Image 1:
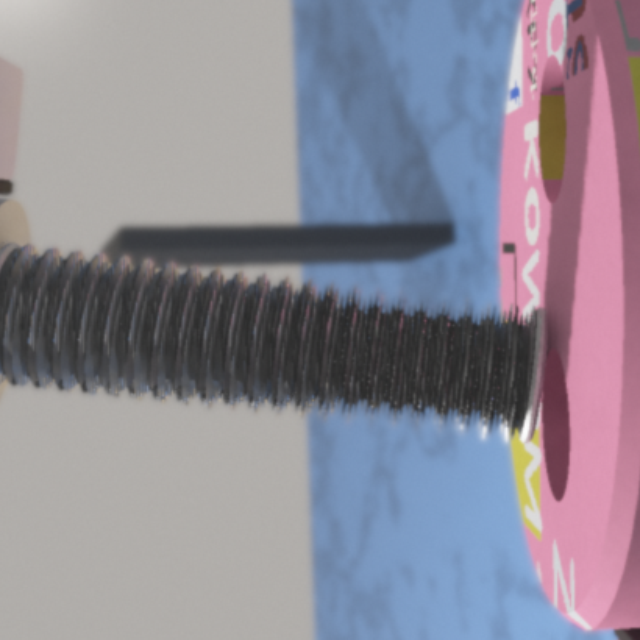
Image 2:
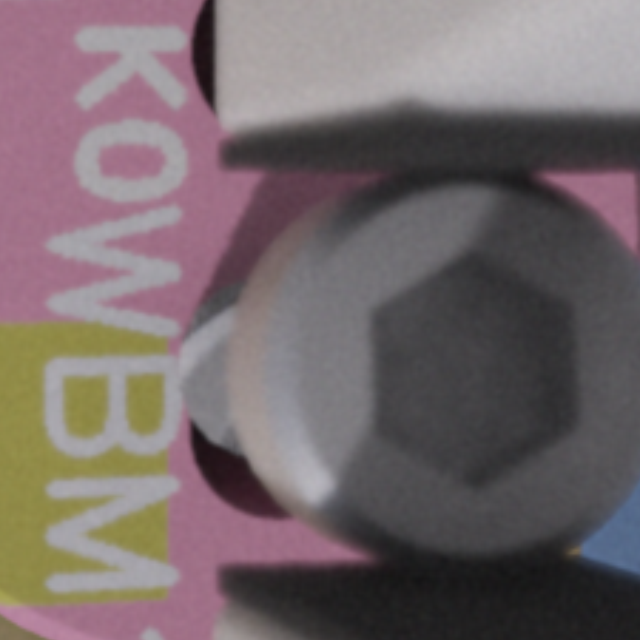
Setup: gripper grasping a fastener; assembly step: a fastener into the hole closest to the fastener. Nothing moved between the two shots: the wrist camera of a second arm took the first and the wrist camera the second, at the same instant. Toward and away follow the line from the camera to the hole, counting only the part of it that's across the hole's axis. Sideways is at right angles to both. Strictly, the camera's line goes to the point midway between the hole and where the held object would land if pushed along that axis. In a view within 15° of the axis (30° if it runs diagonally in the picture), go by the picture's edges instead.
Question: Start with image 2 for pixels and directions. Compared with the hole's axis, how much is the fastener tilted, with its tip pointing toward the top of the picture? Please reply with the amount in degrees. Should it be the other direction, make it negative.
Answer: -4
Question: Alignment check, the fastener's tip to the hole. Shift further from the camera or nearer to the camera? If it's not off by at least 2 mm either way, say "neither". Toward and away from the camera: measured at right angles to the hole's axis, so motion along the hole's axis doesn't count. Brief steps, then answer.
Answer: Image 2: tip at (263, 368), hole at (281, 425)
Image 1: tip at (538, 375), hole at (555, 424)
Let g be the gap along the axis, d the offset away from image 2's camera, and s the offset downward in image 2
s ≈ -2.7 mm
In image 2 it looks -2.8 mm out along the axis: 0.32 g + 0.95 d + 0.02 s = -2.8
In image 1 it looks 1.3 mm out along the axis: 0.98 g - 0.15 d + 0.11 s = 1.3
Solving: g = 1.1 mm, d = -3.3 mm
So: Further
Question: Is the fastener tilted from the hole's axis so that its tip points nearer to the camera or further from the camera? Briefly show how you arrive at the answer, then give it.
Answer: If it were straight, the fastener would be seen about 18° from end-on
It's seen about 9° from end-on
Its back end leans 18 - 9 = 9° nearer to the camera, so its tip points further from the camera
So: Further
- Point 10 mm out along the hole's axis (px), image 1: (436, 429)
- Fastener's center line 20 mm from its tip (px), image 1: (302, 347)
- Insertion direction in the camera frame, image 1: [0.98, 0.00, 0.21]
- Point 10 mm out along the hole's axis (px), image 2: (325, 450)
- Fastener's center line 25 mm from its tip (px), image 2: (337, 368)
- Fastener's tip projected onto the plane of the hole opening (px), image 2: (259, 366)
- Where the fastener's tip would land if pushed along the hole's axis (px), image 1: (551, 374)
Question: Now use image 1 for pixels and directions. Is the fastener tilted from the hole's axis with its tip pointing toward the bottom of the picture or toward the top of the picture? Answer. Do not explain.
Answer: Down
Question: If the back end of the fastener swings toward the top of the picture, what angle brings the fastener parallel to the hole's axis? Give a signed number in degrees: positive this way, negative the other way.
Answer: -9
